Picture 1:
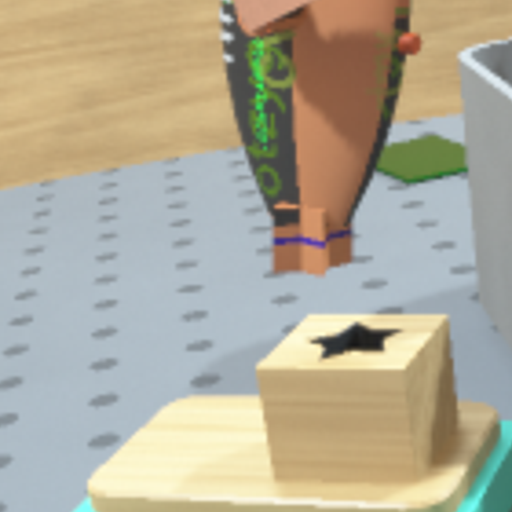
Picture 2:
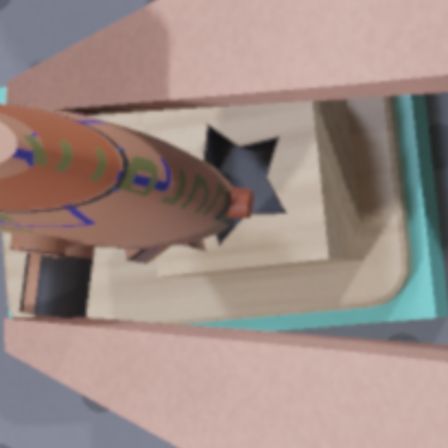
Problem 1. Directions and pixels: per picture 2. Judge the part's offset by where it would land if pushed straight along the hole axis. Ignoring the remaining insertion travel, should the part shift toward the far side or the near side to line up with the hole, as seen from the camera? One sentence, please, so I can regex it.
It should shift toward the near side.
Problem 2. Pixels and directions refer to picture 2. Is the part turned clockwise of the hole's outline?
Yes.
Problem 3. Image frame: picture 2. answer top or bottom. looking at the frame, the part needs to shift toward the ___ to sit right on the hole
top
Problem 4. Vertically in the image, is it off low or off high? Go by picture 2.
Low
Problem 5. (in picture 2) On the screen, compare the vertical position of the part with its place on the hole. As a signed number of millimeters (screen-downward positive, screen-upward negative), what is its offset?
+5.6 mm
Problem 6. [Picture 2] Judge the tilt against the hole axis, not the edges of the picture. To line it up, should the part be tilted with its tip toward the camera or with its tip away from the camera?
Tilt it 6° with its tip toward the camera.
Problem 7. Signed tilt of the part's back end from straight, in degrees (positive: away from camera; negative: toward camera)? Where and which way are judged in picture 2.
-6°
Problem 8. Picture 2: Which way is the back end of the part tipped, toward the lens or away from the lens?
Toward the lens
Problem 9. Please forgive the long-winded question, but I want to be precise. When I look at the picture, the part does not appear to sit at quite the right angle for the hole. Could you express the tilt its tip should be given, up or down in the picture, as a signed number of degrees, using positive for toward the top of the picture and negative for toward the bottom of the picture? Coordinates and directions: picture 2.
+3°
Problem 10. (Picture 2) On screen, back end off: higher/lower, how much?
Higher, 3°
